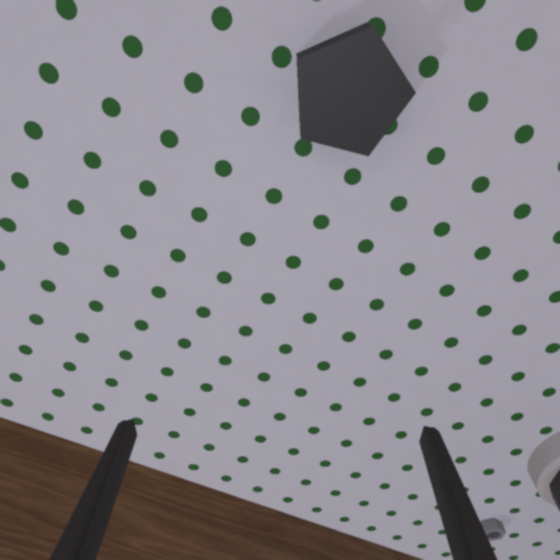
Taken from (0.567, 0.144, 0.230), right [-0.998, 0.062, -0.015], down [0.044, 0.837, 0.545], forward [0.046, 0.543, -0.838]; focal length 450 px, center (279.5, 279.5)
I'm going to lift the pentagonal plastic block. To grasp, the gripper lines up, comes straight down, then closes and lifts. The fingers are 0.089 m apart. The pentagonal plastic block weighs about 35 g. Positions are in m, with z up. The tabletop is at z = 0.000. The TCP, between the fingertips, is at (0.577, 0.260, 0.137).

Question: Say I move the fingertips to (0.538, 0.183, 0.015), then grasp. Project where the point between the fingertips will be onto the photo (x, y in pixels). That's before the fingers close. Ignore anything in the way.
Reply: (358, 88)

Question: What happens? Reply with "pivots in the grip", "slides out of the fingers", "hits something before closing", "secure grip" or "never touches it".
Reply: secure grip

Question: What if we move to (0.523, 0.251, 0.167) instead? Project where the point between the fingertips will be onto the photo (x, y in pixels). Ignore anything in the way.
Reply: (496, 502)

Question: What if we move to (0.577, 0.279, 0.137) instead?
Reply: (282, 468)

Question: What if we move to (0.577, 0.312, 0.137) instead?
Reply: (287, 521)

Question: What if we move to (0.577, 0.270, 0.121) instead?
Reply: (280, 411)

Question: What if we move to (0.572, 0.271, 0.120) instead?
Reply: (293, 409)

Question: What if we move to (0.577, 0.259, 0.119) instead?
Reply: (279, 385)

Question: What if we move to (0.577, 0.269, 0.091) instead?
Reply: (281, 352)

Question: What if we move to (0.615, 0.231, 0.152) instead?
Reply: (120, 408)
